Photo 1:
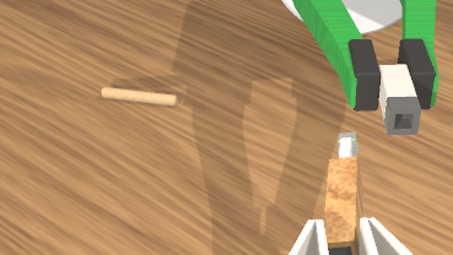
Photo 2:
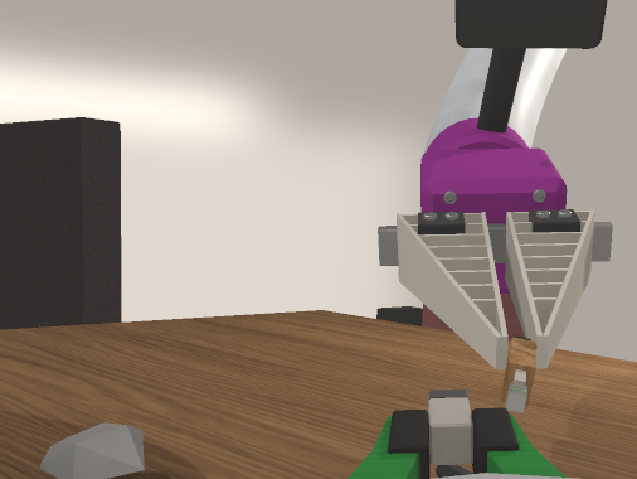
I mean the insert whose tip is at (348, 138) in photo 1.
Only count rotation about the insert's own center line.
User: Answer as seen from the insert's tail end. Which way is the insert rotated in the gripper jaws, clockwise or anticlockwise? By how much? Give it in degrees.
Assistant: 12° anticlockwise
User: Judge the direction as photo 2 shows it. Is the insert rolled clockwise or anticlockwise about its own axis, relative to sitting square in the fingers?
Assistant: Clockwise
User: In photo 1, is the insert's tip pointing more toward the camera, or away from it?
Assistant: Away
